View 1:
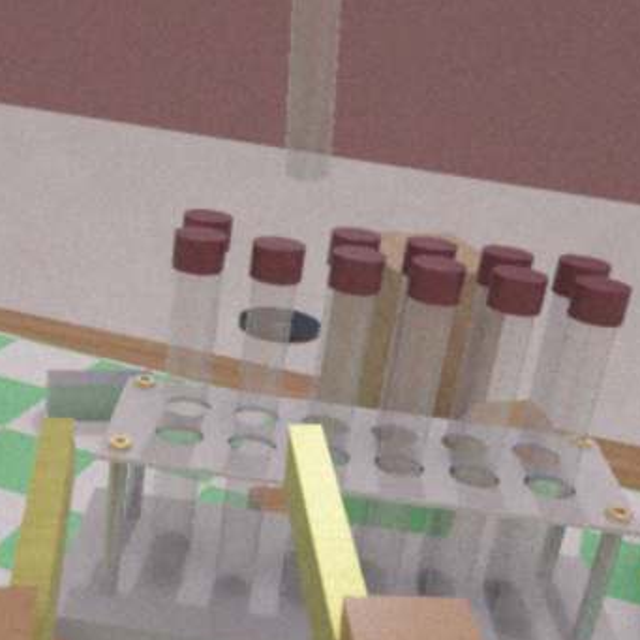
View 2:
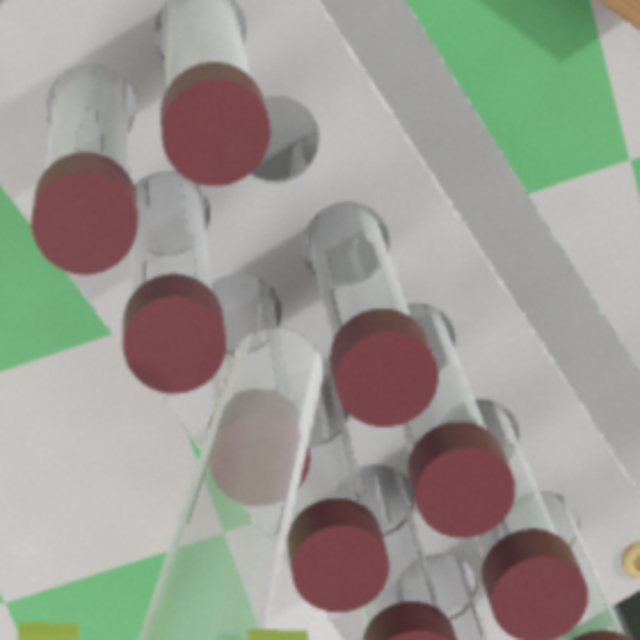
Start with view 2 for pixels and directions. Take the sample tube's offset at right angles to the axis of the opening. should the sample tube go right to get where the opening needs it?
yes

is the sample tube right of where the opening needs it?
no

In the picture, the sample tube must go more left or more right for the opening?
More right

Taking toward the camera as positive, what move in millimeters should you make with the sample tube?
7.1 mm

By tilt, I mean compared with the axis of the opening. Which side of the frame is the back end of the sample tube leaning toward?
Left

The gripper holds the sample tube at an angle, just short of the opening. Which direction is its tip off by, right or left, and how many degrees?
Right, 10 degrees

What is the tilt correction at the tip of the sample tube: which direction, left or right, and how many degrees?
Left, 10°
